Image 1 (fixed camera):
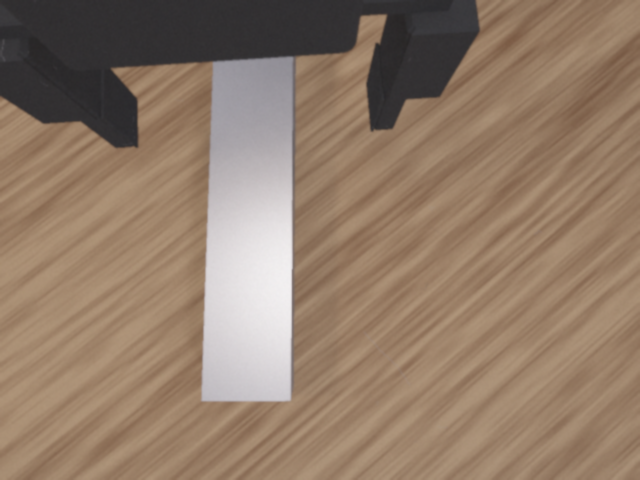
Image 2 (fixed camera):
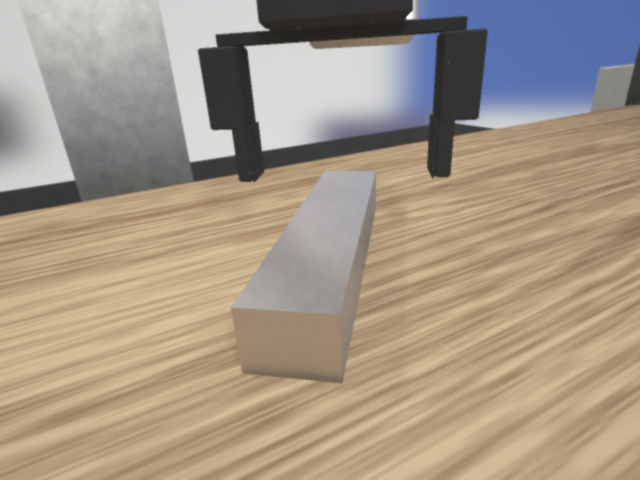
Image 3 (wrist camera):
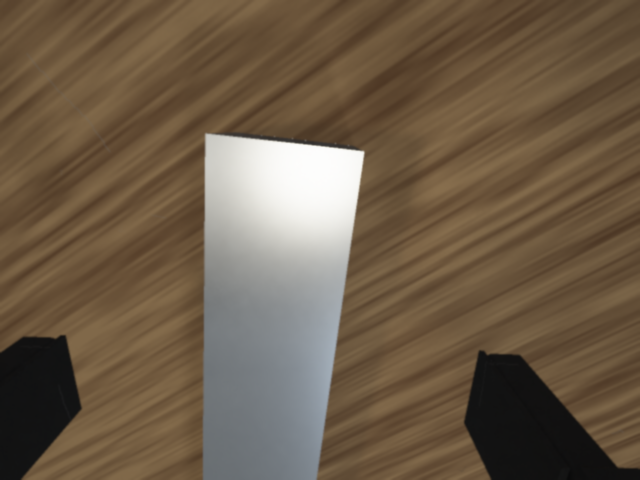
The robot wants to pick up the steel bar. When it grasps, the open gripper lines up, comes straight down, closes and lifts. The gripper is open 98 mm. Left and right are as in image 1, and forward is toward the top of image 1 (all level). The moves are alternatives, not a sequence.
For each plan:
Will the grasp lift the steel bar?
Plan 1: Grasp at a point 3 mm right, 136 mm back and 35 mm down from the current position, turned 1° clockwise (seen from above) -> No
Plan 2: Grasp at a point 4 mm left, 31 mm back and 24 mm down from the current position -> Yes
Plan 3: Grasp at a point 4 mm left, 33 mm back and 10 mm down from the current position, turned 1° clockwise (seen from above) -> No
